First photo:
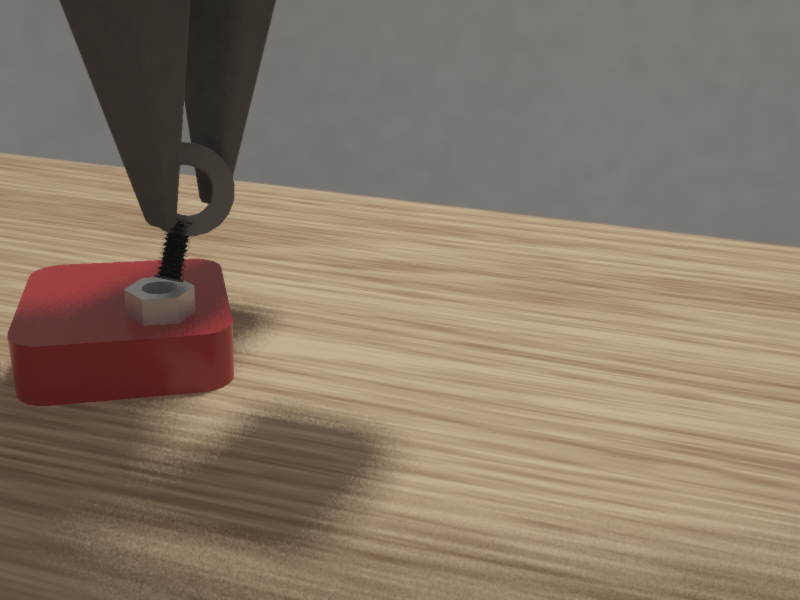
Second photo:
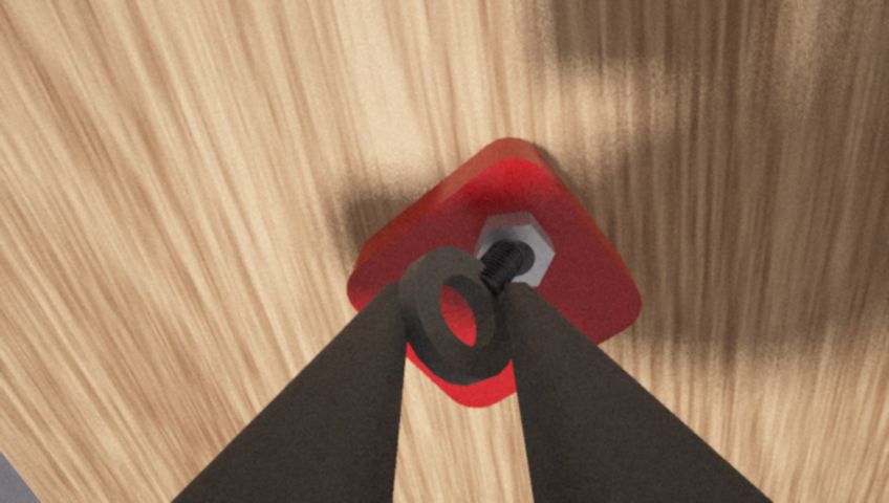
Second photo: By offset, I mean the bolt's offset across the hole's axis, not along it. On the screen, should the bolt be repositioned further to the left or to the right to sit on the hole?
It should be repositioned further to the right.

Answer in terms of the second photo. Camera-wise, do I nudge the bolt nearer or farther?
farther

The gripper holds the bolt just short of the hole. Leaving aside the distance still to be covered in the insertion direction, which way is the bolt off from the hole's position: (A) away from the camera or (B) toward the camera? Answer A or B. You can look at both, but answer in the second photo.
B

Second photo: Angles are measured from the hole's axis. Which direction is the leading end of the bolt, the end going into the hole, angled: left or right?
right

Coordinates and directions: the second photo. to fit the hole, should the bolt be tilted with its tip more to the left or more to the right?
left
